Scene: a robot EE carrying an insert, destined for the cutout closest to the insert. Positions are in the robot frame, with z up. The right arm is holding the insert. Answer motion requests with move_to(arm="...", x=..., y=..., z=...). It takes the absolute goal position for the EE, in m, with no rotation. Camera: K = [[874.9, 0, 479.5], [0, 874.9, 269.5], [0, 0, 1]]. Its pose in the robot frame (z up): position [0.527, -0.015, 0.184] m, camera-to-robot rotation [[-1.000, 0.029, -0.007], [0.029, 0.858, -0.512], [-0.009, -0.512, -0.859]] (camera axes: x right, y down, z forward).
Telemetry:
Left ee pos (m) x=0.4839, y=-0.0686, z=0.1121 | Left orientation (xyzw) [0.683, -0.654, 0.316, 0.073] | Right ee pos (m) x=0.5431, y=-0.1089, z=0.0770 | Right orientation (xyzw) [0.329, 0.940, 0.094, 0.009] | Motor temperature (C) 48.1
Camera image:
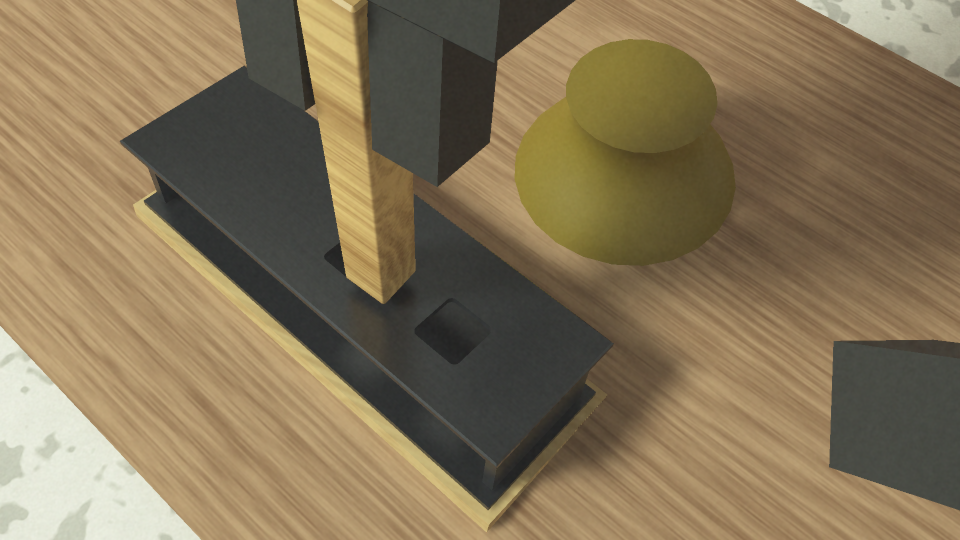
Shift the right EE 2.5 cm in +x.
move_to(arm="right", x=0.5681, y=-0.1089, z=0.0770)

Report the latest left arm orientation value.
[0.683, -0.654, 0.316, 0.073]

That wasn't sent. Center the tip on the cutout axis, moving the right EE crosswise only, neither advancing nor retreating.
move_to(arm="right", x=0.5480, y=-0.1162, z=0.0768)
